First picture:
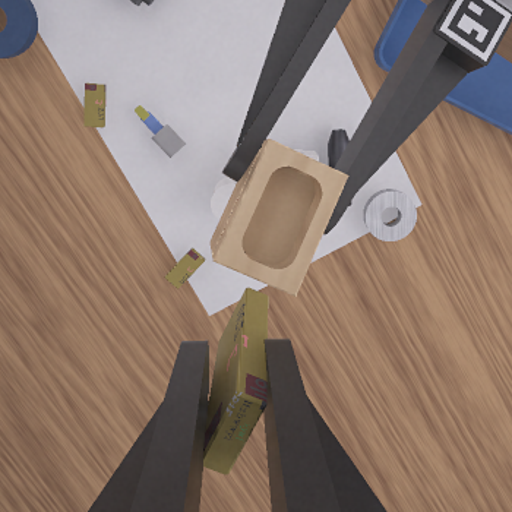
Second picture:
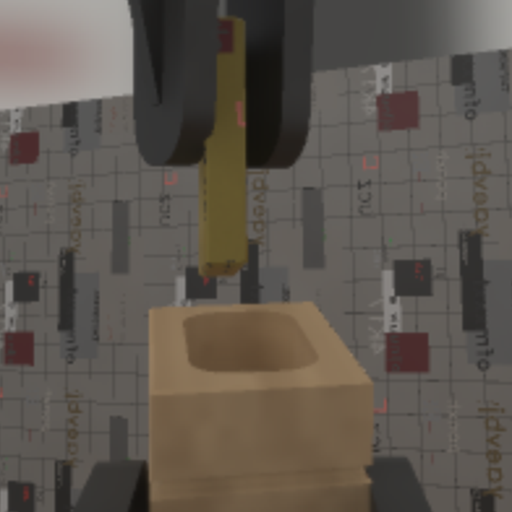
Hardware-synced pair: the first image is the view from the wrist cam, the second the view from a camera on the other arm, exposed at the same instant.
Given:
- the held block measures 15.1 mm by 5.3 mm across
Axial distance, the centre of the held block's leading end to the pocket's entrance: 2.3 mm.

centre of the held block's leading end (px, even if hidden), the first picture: [243, 318]
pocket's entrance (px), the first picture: [282, 217]
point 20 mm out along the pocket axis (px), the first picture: [300, 226]
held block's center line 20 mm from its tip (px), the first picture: [237, 378]
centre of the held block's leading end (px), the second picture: [222, 271]
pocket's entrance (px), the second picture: [246, 338]
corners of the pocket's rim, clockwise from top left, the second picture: [181, 313], [289, 309], [326, 368], [190, 375]
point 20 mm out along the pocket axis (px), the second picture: [247, 154]
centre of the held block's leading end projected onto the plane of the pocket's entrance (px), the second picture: [222, 288]
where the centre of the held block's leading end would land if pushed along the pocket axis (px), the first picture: [242, 315]
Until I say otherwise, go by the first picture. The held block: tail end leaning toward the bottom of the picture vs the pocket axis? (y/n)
yes
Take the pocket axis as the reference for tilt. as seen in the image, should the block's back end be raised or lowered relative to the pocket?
it should be raised.
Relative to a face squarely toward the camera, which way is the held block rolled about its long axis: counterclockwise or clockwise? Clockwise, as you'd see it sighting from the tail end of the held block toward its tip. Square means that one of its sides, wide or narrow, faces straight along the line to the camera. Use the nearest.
clockwise
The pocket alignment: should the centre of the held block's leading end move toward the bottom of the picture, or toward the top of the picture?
up
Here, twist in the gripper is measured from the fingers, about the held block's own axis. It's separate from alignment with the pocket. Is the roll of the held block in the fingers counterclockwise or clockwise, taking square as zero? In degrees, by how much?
24° clockwise
